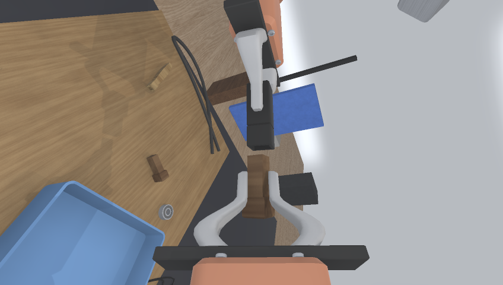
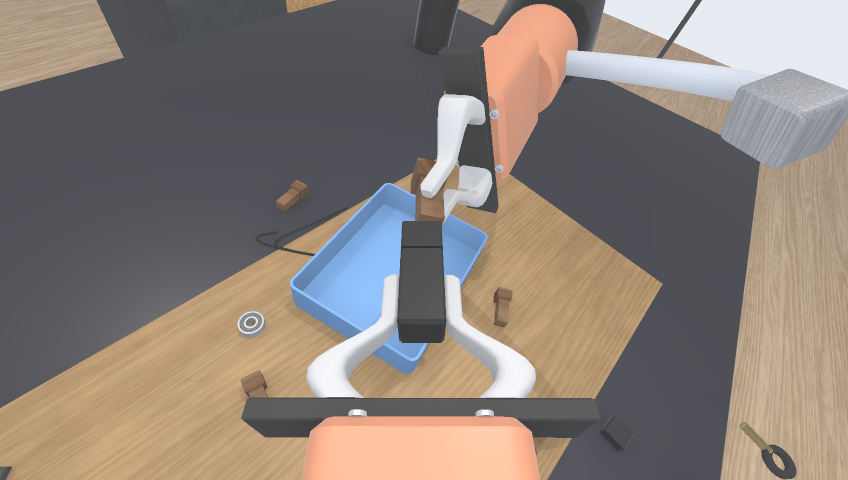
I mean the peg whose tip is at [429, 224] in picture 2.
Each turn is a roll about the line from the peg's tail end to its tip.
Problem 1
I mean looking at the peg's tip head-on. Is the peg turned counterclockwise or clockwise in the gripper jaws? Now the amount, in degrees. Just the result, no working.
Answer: clockwise, 27 degrees

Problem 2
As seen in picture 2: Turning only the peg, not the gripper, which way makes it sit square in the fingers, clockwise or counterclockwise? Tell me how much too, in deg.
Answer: counterclockwise, 27 degrees

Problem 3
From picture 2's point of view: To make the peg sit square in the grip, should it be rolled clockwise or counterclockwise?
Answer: counterclockwise

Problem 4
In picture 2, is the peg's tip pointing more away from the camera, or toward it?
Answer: toward
